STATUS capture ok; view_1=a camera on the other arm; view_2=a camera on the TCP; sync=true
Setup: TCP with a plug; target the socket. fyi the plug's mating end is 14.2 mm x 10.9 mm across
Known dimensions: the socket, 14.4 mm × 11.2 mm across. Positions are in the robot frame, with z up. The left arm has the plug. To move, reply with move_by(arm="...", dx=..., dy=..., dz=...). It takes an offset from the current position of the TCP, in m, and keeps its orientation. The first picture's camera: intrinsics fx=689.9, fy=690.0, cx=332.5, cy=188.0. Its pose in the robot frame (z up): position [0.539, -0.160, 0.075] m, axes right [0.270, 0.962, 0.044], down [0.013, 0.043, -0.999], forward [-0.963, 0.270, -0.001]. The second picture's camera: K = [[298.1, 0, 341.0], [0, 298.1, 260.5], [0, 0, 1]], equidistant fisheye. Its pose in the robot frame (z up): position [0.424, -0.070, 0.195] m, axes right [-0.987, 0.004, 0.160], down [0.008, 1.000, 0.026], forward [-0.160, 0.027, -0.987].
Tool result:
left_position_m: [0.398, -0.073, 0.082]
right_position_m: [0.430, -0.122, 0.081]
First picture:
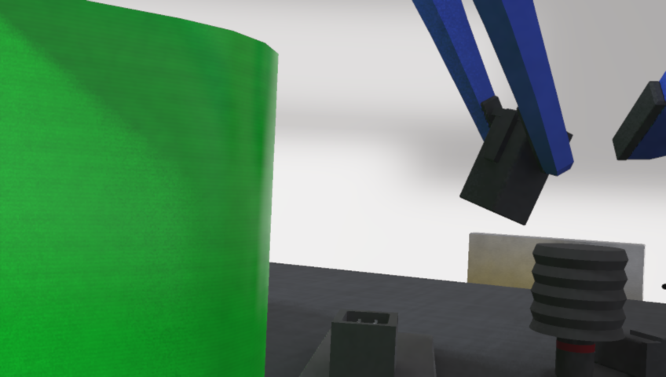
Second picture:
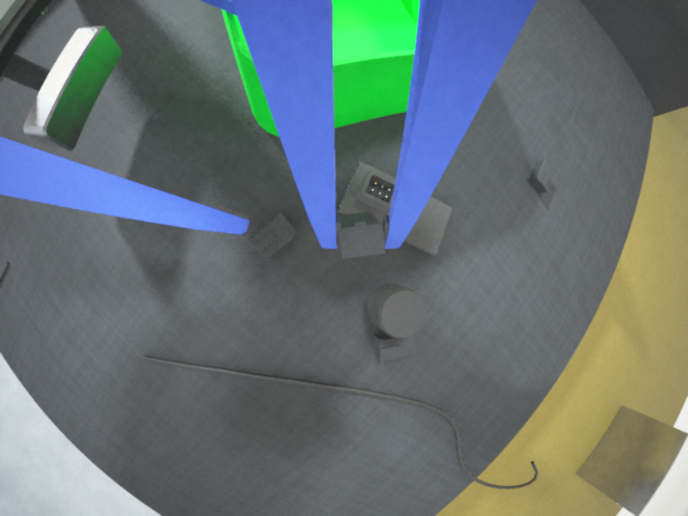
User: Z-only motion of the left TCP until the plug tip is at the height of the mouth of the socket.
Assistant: move_by(arm="left", dx=0.000, dy=0.000, dz=-0.028)
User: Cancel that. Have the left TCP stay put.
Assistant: move_by(arm="left", dx=0.000, dy=0.000, dz=0.000)
